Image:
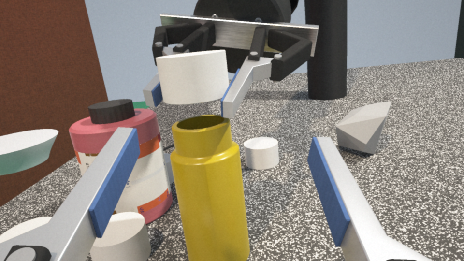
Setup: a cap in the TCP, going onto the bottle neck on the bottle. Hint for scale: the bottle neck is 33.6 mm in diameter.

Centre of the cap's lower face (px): [197, 96]
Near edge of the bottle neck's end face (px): [201, 129]
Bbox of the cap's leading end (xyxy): [163, 90, 229, 104]
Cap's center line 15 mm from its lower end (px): [193, 69]
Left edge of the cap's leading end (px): [163, 101]
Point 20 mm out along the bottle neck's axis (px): [195, 87]
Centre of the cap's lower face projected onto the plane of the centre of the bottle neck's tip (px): [200, 122]
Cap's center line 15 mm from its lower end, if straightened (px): [193, 69]
